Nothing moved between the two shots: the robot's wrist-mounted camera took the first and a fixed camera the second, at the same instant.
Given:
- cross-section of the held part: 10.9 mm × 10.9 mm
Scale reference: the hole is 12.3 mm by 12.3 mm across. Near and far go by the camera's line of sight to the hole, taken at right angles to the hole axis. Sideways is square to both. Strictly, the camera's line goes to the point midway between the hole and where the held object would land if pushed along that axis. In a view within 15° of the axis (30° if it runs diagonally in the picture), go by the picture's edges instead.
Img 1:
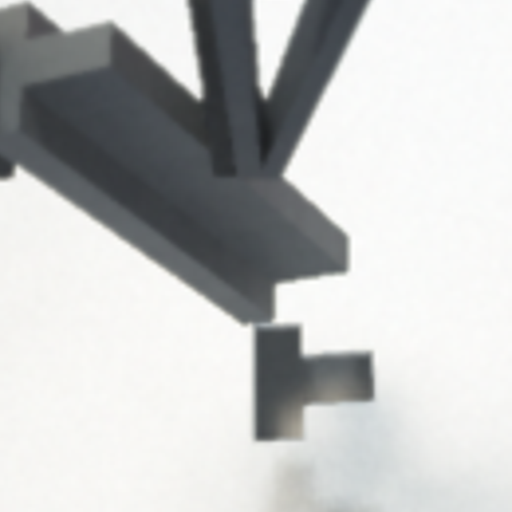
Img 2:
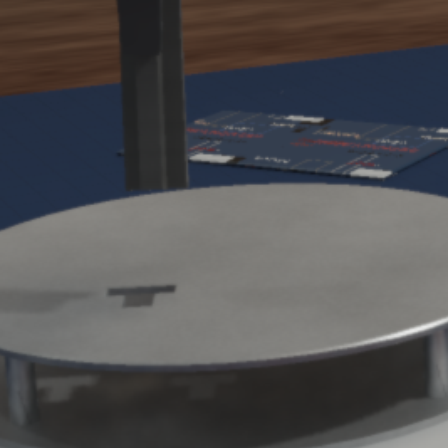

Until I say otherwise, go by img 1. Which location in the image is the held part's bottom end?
(296, 263)

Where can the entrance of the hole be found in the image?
(312, 379)

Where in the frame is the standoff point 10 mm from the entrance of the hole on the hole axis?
(295, 346)

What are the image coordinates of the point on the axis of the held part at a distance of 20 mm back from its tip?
(195, 180)

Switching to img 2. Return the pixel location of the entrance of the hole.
(139, 295)

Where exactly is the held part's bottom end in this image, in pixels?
(155, 189)

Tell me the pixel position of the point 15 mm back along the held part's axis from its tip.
(151, 106)

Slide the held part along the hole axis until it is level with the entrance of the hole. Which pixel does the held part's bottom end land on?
(162, 297)

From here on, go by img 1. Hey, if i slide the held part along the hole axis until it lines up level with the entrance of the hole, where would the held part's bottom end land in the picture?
(330, 337)

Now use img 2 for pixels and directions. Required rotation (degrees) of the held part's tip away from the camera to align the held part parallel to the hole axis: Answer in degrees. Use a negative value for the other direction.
15

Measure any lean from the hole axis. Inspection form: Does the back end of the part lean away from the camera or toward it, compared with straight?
The back end leans 15° away from the camera.

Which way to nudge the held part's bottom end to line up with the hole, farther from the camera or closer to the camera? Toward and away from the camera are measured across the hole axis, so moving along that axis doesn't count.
farther

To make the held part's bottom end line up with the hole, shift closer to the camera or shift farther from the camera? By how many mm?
2.3 mm farther

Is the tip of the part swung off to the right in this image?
No.

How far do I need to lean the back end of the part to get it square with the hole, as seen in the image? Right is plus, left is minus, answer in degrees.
-2°
